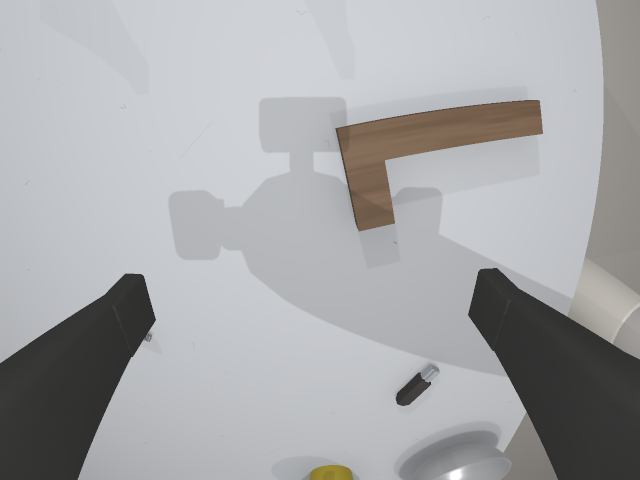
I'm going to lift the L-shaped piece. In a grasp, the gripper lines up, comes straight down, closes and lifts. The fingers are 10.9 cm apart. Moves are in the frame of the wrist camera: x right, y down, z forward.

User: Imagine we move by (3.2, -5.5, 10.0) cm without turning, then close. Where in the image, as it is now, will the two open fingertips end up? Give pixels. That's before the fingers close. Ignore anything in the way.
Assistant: (280, 182) and (447, 184)

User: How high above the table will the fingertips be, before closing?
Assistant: 1.9 cm

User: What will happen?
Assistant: A finger catches its edge, and pushes it aside.

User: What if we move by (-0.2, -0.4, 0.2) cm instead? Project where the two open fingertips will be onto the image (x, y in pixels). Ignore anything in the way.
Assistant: (146, 285) and (465, 281)

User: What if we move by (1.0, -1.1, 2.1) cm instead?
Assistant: (198, 262) and (472, 257)

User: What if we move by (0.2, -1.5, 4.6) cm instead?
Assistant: (200, 250) and (433, 246)
